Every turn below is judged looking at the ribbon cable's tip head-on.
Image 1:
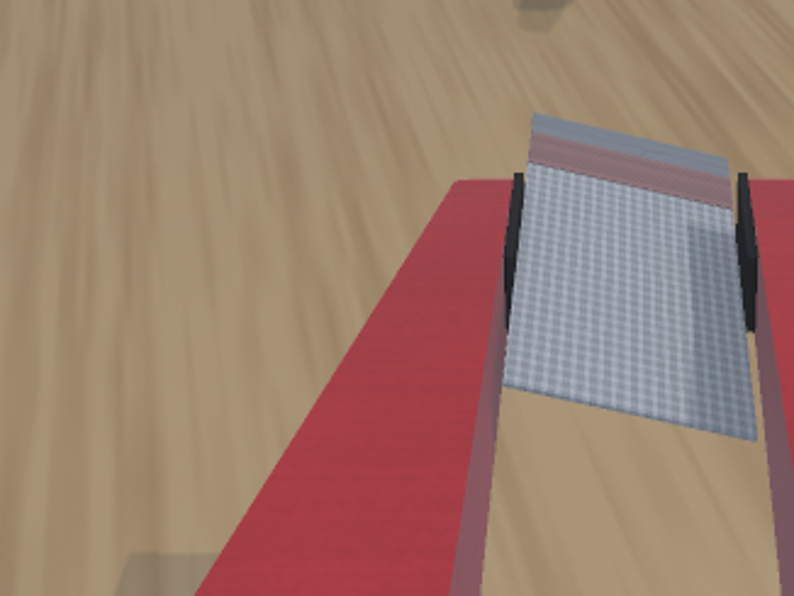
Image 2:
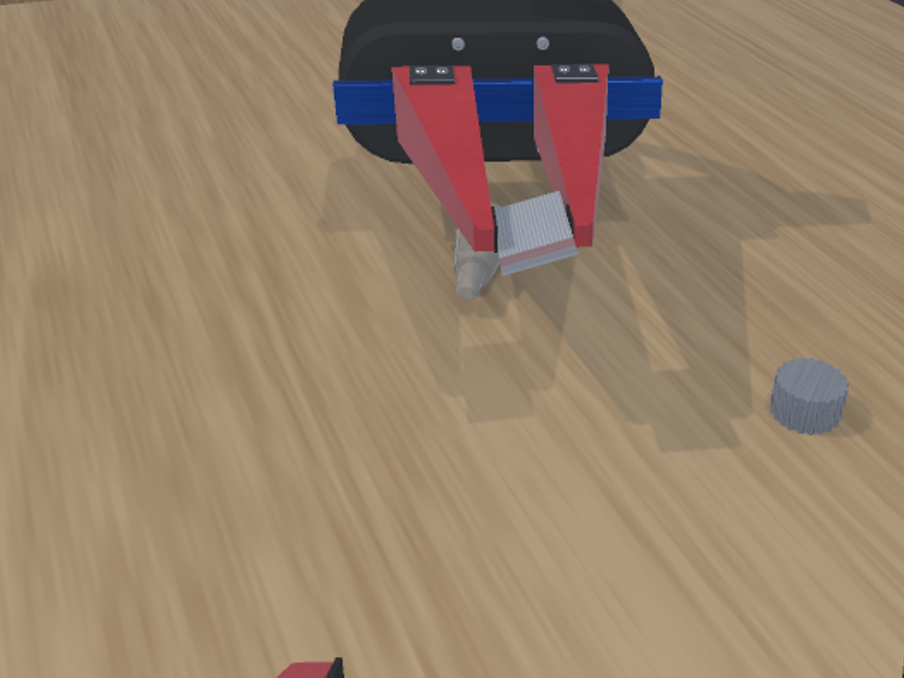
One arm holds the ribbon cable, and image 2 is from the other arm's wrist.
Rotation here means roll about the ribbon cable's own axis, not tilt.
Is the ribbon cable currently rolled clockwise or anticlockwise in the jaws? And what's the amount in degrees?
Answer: 15° anticlockwise
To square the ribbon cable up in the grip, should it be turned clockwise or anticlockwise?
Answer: clockwise
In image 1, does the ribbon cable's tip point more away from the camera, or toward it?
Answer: away
